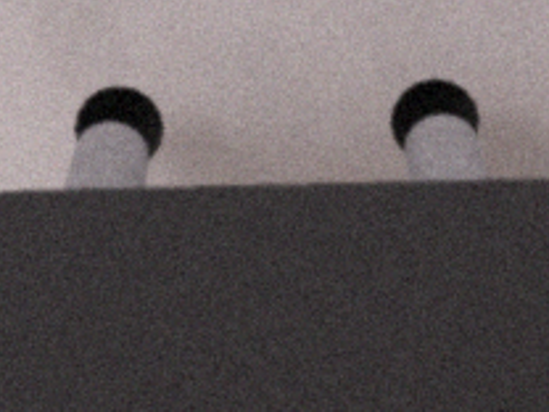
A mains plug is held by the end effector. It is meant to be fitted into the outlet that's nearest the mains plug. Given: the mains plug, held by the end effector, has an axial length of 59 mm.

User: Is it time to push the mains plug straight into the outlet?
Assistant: Yes. It's lined up and straight, so guide it straight in.
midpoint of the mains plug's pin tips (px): x=276, y=151
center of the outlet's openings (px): x=277, y=125
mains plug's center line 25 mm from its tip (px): x=278, y=381
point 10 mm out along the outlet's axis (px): x=277, y=196
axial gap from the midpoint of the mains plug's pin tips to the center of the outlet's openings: 4.9 mm
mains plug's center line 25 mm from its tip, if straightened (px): x=278, y=381
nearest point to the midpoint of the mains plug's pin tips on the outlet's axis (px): x=277, y=158
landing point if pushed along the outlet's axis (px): x=276, y=118
